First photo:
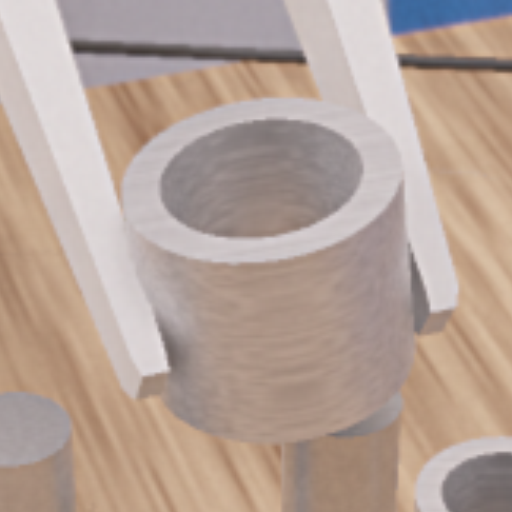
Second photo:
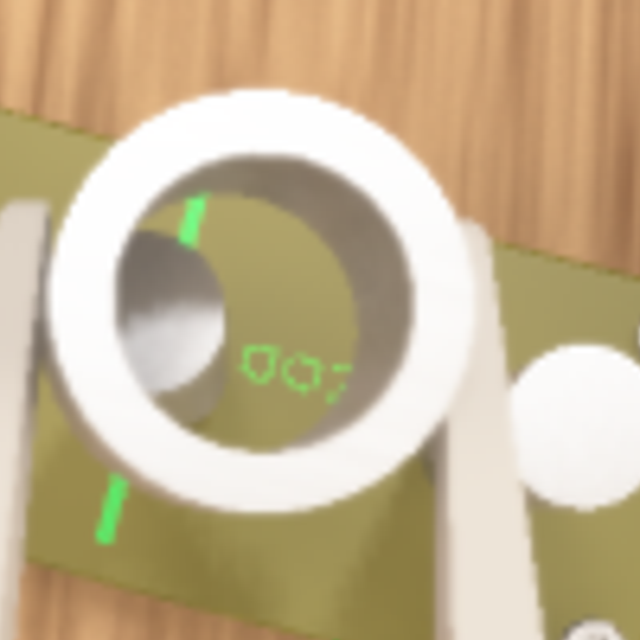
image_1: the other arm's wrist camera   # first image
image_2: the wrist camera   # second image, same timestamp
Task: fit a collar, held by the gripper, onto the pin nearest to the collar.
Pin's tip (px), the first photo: (342, 400)
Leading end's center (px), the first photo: (283, 359)
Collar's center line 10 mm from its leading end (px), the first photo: (272, 271)
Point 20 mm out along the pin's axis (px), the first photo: (349, 218)
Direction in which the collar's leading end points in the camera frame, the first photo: [0.13, 0.68, 0.72]
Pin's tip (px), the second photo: (143, 312)
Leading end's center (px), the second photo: (224, 327)
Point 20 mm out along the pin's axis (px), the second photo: (130, 283)
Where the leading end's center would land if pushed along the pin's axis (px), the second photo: (224, 333)
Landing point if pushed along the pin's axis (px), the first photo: (282, 406)
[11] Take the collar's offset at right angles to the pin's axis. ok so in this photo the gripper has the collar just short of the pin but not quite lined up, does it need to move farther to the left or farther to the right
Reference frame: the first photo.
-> farther to the right
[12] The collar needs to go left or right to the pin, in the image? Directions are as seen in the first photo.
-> Right
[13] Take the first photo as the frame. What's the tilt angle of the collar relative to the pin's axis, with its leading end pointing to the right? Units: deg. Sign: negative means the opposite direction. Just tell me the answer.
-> +6
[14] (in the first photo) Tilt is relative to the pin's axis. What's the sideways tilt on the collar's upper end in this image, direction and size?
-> Left, 6°
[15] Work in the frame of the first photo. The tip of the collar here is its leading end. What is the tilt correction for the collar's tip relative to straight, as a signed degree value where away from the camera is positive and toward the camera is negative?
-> -3°
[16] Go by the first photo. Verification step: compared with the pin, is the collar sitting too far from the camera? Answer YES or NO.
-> NO
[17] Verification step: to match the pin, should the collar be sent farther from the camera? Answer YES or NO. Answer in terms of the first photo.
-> YES
